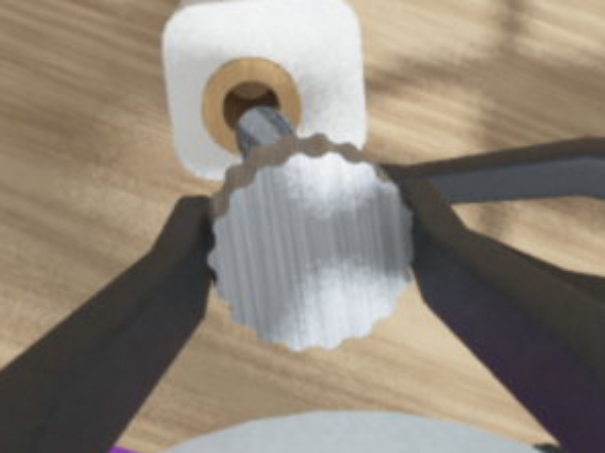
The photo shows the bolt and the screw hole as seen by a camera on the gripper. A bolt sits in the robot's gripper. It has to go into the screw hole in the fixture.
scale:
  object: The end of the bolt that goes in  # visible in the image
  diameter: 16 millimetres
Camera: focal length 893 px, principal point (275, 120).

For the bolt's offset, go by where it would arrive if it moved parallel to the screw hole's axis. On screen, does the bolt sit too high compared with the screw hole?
No
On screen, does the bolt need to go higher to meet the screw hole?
Yes
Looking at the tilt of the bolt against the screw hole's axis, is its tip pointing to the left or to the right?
Left
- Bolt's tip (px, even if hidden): (263, 132)
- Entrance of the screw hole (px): (251, 109)
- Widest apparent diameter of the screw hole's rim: 58 px
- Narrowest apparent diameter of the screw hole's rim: 56 px
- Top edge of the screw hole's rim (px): (251, 80)
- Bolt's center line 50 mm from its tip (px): (286, 188)
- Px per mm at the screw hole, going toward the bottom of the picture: 3.4
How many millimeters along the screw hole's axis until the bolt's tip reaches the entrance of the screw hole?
Can't tell exactly when looking along the axis: probably 3 to 29 mm. A side view would help.
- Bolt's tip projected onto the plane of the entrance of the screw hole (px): (262, 124)
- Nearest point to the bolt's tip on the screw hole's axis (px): (251, 116)
